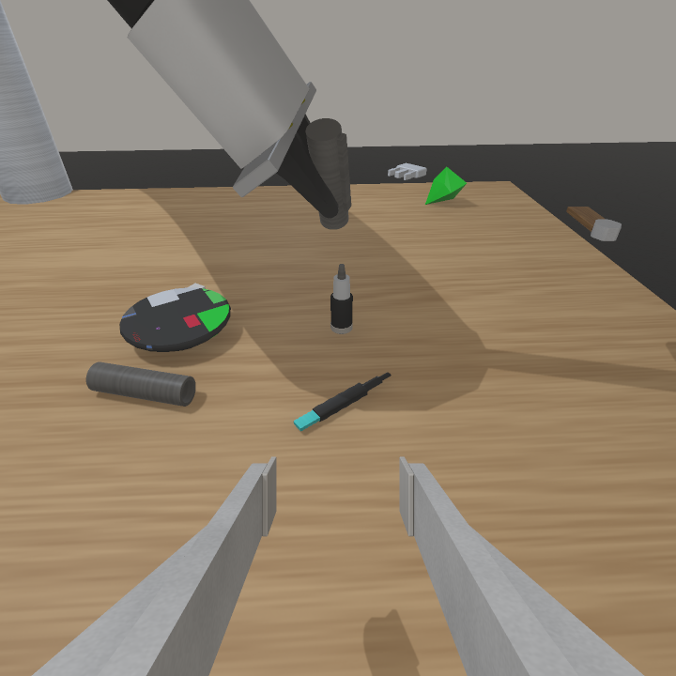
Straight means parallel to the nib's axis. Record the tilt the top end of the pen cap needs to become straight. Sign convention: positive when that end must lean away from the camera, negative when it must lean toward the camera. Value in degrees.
24°
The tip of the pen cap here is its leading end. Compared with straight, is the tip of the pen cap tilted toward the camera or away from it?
The tip is tilted 24° away from the camera.
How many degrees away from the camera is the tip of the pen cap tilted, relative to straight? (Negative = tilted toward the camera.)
24°
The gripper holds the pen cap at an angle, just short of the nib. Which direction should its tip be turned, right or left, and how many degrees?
Left, 5 degrees
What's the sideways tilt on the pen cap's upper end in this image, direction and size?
Left, 5°
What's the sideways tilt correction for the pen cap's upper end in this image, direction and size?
Right, 5°
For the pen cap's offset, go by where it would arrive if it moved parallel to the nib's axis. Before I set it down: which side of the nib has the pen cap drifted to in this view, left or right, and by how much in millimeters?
Left, 4.4 millimeters
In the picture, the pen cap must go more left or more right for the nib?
More right
